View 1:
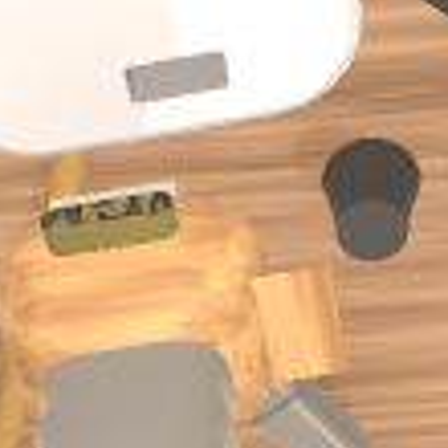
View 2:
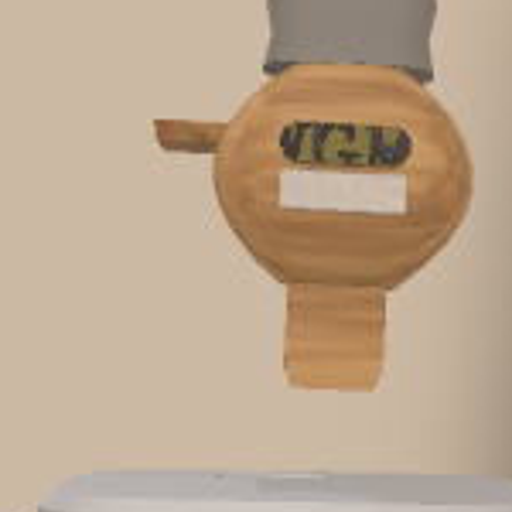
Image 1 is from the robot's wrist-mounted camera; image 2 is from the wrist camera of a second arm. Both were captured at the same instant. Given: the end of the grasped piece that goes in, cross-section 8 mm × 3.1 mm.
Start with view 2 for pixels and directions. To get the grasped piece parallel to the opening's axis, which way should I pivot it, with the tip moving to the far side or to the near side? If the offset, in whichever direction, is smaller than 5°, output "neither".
neither
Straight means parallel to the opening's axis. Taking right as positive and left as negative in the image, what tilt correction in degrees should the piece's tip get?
2°
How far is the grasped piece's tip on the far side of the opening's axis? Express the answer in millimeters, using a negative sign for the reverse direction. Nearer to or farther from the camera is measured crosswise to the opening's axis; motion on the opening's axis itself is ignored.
6.6
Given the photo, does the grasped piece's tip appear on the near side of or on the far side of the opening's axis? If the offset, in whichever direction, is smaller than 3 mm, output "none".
Far side
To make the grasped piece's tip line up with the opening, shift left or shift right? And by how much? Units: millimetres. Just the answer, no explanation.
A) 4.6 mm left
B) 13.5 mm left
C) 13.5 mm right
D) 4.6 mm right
A
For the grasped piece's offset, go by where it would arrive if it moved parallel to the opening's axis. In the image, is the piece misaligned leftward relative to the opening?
No
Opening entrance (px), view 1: (177, 79)
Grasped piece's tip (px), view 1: (141, 198)
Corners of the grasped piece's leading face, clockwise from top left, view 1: (100, 192), (176, 179), (182, 204), (107, 216)
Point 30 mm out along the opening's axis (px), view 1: (190, 285)
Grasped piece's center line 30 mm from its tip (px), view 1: (137, 435)
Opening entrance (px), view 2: (272, 476)
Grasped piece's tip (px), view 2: (331, 389)
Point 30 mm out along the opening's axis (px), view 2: (279, 86)
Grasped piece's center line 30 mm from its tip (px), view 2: (350, 22)
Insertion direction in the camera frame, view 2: [-0.02, 1.00, 0.00]
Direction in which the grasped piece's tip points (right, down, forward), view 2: [-0.05, 1.00, -0.02]
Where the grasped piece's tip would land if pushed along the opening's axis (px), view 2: (330, 469)
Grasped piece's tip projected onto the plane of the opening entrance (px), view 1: (140, 157)
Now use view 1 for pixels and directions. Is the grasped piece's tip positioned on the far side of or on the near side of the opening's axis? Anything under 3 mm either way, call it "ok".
Far side
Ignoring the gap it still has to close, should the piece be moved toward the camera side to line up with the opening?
Yes
